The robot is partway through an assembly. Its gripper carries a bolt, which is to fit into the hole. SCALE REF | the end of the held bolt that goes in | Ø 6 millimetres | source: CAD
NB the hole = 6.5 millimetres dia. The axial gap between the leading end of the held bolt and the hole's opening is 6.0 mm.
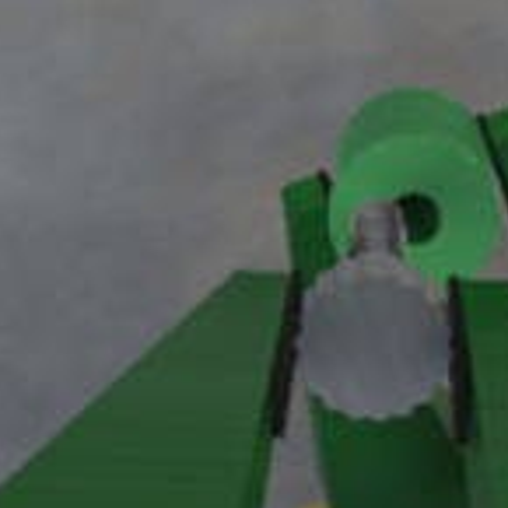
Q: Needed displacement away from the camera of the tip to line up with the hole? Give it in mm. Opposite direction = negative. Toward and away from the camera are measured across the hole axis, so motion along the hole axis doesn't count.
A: 2
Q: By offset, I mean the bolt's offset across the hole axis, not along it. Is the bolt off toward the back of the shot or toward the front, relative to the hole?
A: Toward the front
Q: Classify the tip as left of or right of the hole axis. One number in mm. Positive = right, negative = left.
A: -4
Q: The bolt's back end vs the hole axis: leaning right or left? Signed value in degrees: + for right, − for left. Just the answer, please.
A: 0
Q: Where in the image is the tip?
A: (377, 221)
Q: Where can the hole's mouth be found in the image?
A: (414, 219)
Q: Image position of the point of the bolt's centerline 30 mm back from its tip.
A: (374, 330)
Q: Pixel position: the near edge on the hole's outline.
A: (414, 193)
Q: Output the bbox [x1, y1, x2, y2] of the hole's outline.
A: [386, 193, 442, 245]
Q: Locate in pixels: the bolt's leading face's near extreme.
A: (377, 196)
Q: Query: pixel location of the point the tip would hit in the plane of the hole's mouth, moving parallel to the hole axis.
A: (378, 203)
